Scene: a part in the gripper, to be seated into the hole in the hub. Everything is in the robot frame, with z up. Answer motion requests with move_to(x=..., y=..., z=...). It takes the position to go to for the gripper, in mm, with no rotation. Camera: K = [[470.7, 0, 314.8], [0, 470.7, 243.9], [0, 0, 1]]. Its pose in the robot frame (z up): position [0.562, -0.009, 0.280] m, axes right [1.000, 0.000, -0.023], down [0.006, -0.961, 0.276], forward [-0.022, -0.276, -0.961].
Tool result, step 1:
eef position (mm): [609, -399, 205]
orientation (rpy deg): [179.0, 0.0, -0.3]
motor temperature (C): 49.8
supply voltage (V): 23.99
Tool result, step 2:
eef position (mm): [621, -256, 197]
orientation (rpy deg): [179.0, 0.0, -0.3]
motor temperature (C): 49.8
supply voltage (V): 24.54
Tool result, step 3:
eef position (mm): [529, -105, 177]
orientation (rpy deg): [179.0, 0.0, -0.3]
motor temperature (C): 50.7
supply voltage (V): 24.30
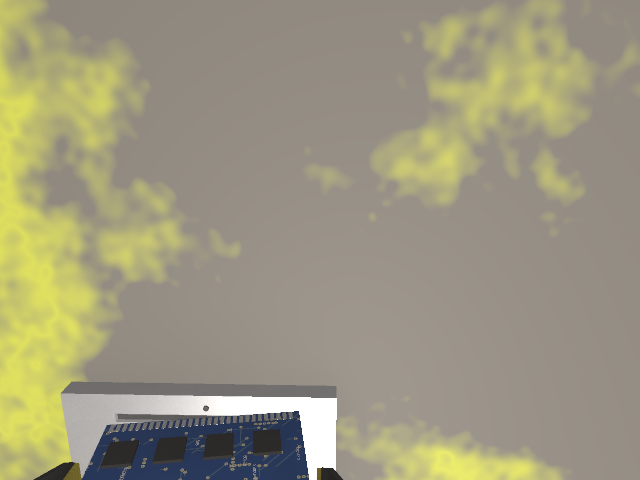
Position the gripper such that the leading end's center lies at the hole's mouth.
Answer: move_to(x=528, y=-109, z=171)
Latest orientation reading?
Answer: [179.0, 0.0, -0.3]
